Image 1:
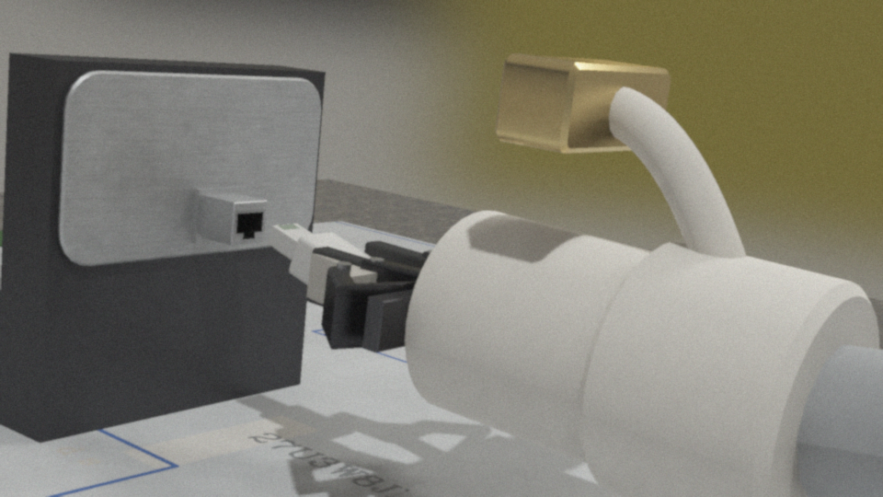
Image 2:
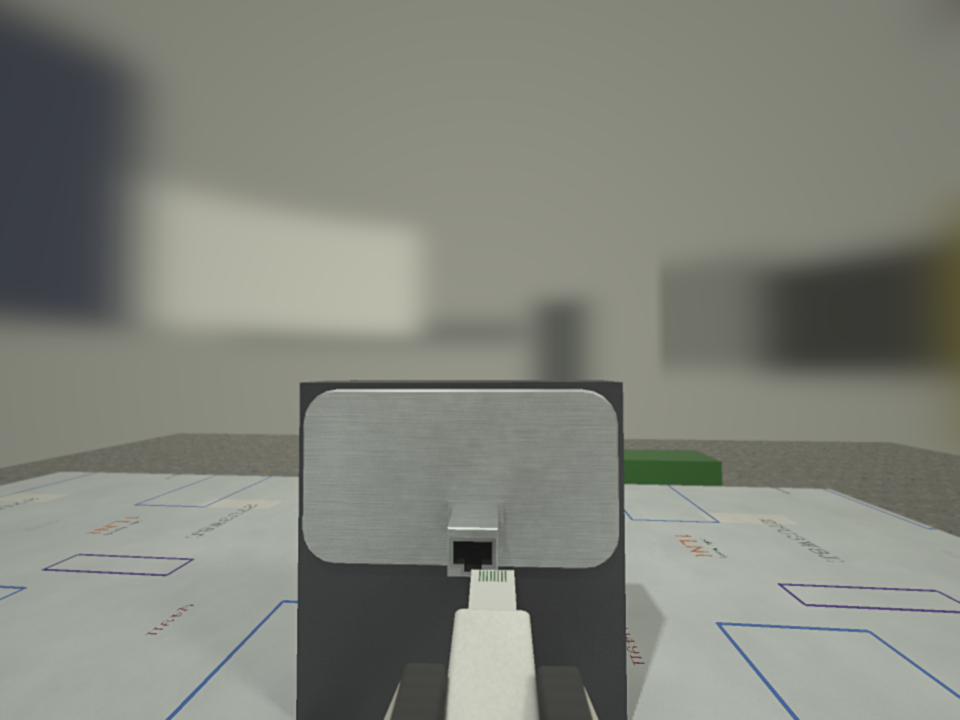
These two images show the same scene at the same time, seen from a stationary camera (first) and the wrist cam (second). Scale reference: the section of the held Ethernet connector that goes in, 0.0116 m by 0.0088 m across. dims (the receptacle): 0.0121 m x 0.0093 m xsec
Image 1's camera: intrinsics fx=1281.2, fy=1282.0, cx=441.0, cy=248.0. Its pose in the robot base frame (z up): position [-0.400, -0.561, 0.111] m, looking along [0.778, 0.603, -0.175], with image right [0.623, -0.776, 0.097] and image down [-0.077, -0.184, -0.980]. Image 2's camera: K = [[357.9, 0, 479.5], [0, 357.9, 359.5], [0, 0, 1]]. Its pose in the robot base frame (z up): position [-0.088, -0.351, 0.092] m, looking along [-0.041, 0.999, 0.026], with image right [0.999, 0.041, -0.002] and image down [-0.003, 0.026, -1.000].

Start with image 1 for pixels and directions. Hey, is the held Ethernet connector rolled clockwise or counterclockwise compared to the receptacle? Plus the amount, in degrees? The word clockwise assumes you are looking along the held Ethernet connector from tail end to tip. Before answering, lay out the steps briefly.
Across its tip, its midline runs from [278, 244] to [285, 221]
Matched to the receptacle, that would run from [278, 244] to [285, 221]
So it's rolled about 0°
Answer: 0°
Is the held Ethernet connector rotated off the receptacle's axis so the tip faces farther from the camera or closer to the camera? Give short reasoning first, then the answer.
Tip at [281, 232]
10 mm back along its center line: [301, 245]
If it were straight, that would be at [302, 238]
The difference has a component of 1.2 px farther from the camera
At about 2.02 px/mm, that's 1.2 / 2.02 = 0.6 mm
Its tail end leans asin(0.6 / 10) = 3° that way, so its tip points closer to the camera
Answer: closer
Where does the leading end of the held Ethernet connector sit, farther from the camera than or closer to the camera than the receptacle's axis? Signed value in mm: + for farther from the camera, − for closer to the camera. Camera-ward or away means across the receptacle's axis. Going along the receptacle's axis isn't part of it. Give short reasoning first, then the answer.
Image 1: tip at [281, 232], receptacle at [249, 222]
Image 2: tip at [492, 579], receptacle at [472, 552]
Let g be the gap along the axis, d the offset away from image 1's camera, and s the offset downward in image 1
s ≈ 0.7 mm
In image 1 it looks 11.5 mm out along the axis: 0.7 g + 0.71 d = 11.5
In image 2 it looks 6.4 mm across the axis (right is positive): 0.99 d - 0.12 s = 6.4
Solving: g = 9.8 mm, d = 6.5 mm
Answer: 6.5
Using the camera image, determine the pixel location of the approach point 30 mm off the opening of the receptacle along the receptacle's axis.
[311, 238]
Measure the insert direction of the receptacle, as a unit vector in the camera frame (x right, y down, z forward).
[-0.78, -0.18, 0.60]
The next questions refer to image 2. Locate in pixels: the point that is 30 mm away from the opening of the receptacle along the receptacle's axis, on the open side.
[464, 621]
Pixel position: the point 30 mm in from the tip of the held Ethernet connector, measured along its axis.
[491, 706]
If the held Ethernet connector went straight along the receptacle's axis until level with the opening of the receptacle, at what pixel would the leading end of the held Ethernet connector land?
[493, 560]
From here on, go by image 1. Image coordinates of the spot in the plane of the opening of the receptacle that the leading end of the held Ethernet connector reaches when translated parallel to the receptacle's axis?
[262, 227]
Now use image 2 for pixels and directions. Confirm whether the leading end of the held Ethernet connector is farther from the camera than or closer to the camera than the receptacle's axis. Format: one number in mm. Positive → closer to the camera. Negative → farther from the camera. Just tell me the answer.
-1.8
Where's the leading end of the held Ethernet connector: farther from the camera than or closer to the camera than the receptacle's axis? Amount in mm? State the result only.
farther, 1.8 mm
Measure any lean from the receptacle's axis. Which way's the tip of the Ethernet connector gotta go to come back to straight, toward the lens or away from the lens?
Away
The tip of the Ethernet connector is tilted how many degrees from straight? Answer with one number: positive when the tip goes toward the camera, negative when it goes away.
+15°
